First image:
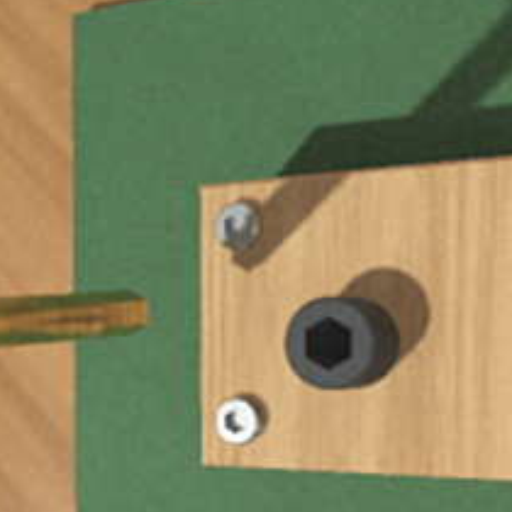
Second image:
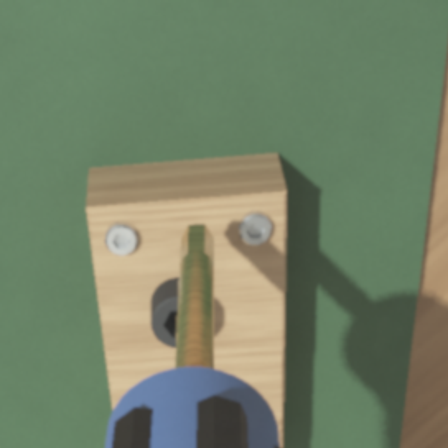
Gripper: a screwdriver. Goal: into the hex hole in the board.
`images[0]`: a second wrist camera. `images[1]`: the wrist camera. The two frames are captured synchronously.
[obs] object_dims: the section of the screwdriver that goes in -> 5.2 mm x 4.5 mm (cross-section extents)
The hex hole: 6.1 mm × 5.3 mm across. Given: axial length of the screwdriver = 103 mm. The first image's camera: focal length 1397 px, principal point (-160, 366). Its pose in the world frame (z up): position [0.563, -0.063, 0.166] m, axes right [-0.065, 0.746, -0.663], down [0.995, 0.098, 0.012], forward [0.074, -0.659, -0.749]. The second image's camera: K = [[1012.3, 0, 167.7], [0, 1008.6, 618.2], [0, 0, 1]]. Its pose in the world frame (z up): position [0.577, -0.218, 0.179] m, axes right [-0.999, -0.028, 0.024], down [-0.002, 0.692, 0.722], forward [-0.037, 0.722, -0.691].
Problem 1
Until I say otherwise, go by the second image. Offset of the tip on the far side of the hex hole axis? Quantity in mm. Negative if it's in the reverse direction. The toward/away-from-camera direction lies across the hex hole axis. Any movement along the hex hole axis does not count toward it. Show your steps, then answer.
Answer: The second image: tip at (197, 237), hex hole at (180, 324)
The first image: tip at (131, 312), hex hole at (328, 343)
Let g be the gap along the axis, d the offset away from the second image's camera, and s the offset to the right in the second image
s ≈ 4.0 mm
In the second image it looks -13.1 mm out along the axis: 0.5 g + 0.87 d - 0.02 s = -13.1
In the first image it looks 21.3 mm out along the axis: 0.38 g - 0.93 d + 0.02 s = 21.3
Solving: g = 8.0 mm, d = -19.6 mm
Answer: -19.6

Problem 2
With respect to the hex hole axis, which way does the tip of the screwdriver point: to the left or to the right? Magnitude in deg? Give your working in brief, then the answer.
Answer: Tip at (197, 237)
50 mm back along its center line: (193, 422)
If it were straight, that would be at (214, 420)
The difference has a component of 21.7 px to the left
At about 8.02 px/mm, that's 21.7 / 8.02 = 2.7 mm
Its tail end leans asin(2.7 / 50) = 3° that way, so its tip points to the right
Answer: Right, 3°

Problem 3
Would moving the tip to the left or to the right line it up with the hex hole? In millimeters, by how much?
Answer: Left, 4.0 mm
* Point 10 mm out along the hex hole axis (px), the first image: (289, 343)
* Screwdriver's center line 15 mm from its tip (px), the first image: (60, 317)
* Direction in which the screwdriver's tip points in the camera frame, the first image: [0.66, -0.07, 0.75]
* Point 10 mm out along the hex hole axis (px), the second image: (181, 354)
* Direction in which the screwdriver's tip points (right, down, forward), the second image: [0.03, -0.73, 0.69]
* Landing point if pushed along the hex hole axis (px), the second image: (195, 214)
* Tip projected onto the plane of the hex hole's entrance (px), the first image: (165, 313)
